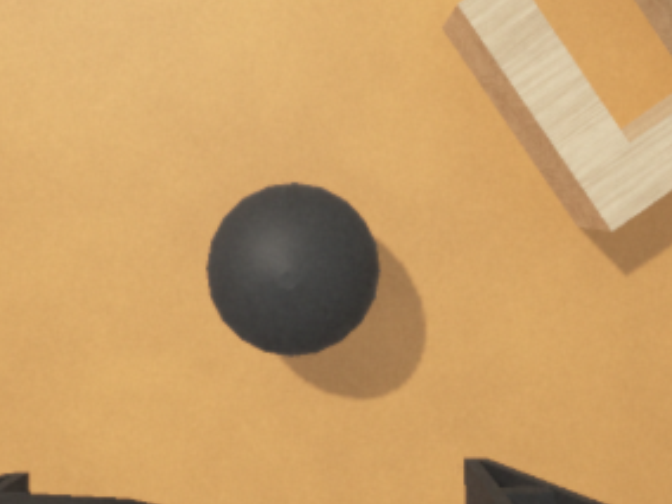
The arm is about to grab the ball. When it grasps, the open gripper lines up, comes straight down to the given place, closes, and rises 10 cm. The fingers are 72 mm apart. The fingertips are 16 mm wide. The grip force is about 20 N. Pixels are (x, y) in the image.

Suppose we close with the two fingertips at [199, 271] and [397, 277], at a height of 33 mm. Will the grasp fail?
No
